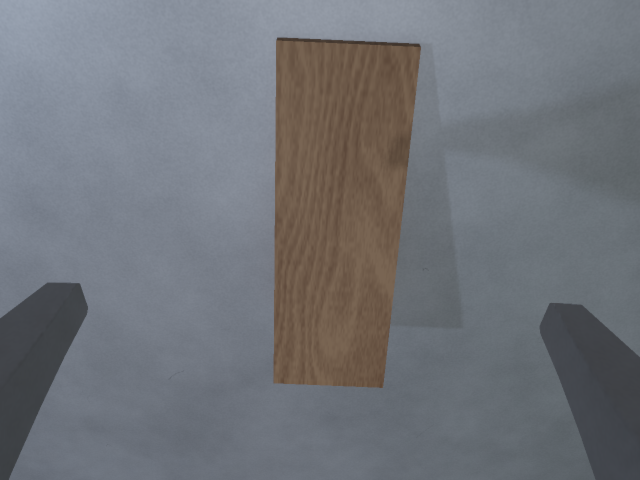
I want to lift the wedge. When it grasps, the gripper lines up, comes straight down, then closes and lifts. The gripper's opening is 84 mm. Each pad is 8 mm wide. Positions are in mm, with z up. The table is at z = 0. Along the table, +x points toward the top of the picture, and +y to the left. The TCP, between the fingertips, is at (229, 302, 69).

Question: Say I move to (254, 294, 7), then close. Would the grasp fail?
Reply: Yes

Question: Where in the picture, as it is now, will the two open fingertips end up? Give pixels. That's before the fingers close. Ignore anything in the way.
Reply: (183, 49) and (518, 64)

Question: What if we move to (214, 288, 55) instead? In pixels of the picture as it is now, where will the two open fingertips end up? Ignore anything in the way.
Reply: (189, 301) and (566, 316)

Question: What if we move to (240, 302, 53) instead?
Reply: (95, 197) and (529, 216)

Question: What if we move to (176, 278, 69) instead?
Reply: (240, 453) and (582, 467)
